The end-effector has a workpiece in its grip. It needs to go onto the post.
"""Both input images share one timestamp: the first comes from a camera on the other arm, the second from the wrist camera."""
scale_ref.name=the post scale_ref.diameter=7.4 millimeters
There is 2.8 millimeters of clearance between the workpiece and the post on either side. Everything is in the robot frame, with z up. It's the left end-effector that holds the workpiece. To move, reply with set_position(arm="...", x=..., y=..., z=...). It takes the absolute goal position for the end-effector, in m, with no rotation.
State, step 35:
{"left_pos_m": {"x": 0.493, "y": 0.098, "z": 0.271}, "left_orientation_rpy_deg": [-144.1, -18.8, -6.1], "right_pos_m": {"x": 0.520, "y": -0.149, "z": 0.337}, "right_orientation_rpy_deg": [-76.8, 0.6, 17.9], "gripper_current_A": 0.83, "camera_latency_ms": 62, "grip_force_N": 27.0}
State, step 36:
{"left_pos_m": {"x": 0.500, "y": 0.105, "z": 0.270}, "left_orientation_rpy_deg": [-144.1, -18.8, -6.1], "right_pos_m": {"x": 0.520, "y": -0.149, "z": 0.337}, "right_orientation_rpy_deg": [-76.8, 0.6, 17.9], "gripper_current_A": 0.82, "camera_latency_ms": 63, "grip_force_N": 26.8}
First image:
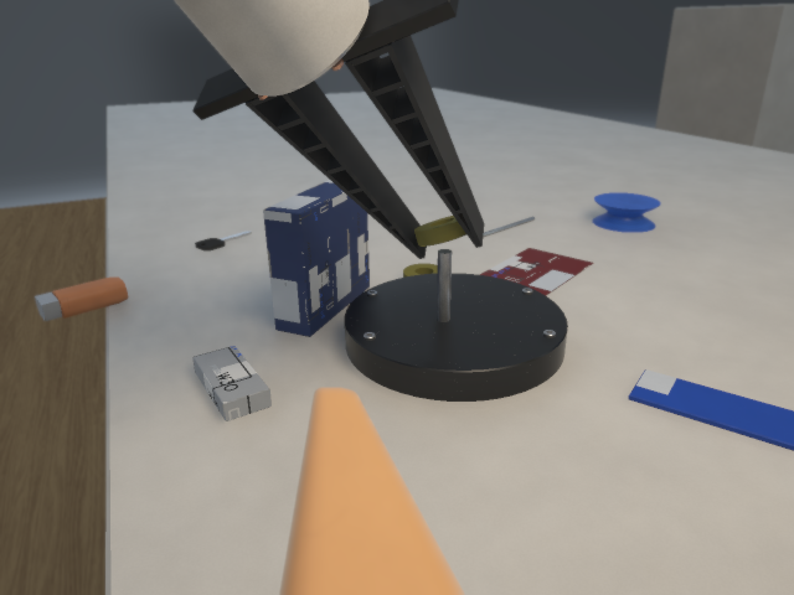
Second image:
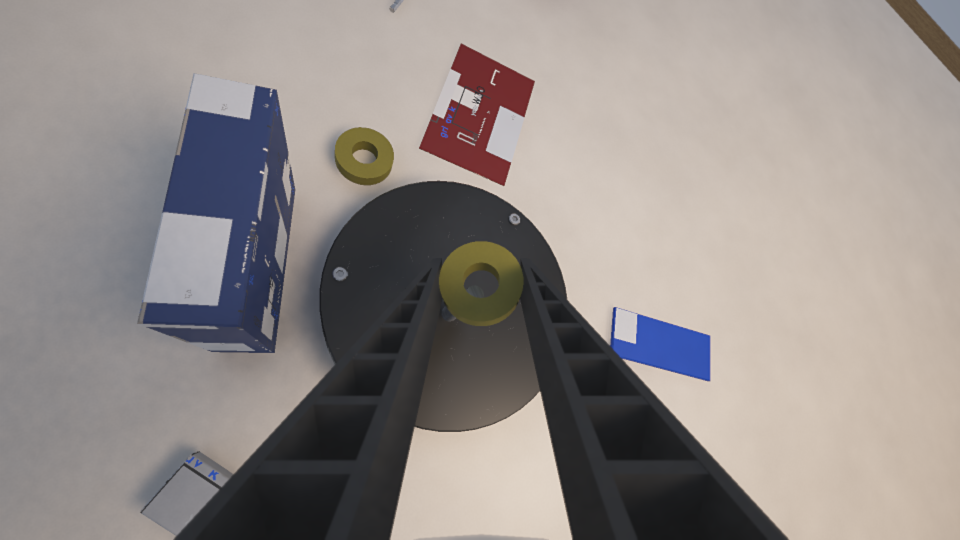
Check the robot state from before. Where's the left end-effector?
{"x": 0.500, "y": 0.105, "z": 0.270}

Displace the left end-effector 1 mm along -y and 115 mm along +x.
set_position(arm="left", x=0.615, y=0.104, z=0.270)
